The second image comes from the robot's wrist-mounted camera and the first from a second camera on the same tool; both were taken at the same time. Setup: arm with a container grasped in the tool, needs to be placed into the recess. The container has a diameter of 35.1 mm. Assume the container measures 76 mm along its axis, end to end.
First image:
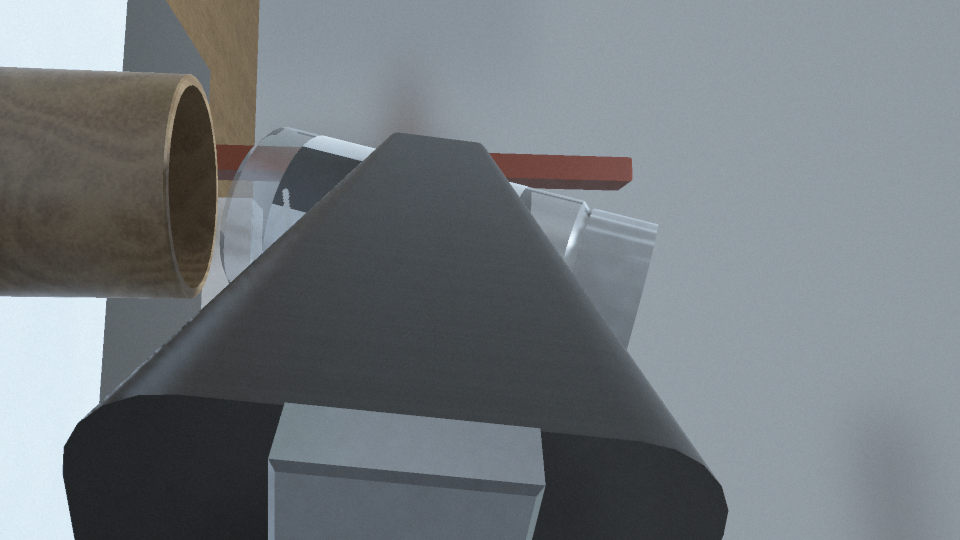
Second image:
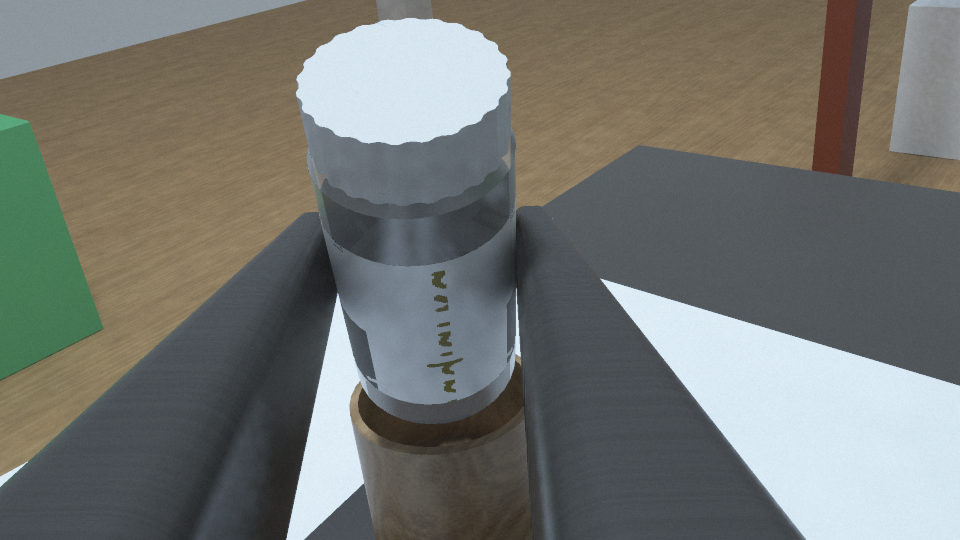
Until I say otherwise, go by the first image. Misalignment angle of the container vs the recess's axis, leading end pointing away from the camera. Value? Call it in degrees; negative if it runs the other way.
+17
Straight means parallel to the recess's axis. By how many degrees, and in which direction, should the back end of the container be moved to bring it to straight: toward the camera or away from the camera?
17°, away from the camera
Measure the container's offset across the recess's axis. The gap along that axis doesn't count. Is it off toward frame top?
No
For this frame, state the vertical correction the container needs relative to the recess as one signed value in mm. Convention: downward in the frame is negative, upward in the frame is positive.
+4.5 mm
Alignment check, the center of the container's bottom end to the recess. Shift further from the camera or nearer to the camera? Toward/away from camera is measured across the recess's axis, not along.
Further
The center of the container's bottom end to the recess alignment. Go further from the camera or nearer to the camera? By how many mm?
7.4 mm further
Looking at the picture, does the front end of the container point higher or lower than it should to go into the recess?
higher
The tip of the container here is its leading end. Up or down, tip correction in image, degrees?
Down 13°
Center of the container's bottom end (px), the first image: (261, 211)
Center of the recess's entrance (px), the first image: (195, 187)
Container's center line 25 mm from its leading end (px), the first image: (378, 243)
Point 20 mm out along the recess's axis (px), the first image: (294, 190)
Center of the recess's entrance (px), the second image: (443, 390)
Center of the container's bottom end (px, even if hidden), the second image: (436, 360)
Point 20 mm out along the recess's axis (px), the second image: (433, 319)
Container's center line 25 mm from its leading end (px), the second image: (428, 287)
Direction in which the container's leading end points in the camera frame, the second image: [0.03, 0.67, 0.74]
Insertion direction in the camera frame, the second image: [0.10, 0.88, 0.46]
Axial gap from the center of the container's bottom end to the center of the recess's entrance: 14.4 mm
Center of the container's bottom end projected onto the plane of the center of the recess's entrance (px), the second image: (444, 412)
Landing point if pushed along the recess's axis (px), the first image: (186, 209)
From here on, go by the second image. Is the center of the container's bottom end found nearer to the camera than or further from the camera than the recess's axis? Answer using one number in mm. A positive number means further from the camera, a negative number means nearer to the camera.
-8.6
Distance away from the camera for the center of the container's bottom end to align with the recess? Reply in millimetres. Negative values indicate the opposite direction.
+8.6
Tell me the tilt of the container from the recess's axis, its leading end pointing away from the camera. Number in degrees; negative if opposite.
+21
